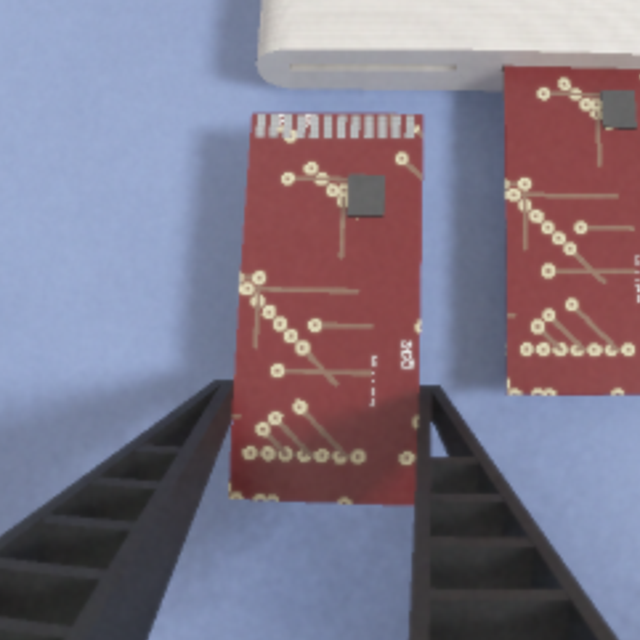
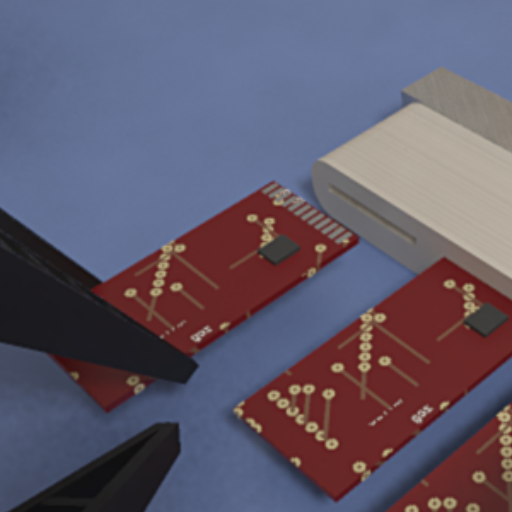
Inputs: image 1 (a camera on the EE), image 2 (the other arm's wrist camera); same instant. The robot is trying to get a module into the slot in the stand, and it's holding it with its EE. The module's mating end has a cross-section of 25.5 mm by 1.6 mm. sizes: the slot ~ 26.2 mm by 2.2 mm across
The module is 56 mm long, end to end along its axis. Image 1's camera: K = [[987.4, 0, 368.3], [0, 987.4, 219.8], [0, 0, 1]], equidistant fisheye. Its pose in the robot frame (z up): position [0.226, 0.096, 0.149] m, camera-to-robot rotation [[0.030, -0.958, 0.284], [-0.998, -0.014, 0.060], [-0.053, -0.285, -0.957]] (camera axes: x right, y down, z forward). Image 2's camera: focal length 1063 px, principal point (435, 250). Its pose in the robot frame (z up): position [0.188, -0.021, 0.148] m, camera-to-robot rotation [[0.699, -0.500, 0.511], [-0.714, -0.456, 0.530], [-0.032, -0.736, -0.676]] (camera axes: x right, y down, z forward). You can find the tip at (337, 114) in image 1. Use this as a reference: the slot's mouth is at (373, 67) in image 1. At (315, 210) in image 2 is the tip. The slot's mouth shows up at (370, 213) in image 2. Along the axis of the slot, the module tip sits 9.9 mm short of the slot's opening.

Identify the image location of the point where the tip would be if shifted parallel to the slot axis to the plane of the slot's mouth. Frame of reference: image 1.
(340, 54)
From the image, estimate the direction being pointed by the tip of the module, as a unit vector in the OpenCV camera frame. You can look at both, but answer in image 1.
[0.03, -0.96, 0.28]
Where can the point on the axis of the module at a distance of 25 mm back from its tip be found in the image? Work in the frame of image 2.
(213, 275)
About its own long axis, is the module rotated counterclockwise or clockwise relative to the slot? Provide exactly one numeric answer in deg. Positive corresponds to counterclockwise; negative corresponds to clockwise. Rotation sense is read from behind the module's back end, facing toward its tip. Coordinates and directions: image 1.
0
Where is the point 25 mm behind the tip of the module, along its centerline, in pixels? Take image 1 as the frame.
(330, 279)
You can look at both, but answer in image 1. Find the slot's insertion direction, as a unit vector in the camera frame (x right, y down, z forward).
[0.03, -0.96, 0.28]
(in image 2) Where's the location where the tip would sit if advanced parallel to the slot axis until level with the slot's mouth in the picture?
(353, 186)
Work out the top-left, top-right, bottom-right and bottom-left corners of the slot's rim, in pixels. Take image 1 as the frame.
(288, 63), (457, 64), (456, 70), (290, 70)
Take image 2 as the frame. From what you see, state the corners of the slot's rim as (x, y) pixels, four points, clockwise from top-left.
(327, 181), (416, 238), (416, 247), (328, 190)
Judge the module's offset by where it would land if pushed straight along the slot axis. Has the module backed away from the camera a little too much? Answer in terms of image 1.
No
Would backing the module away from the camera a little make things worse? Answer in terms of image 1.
No
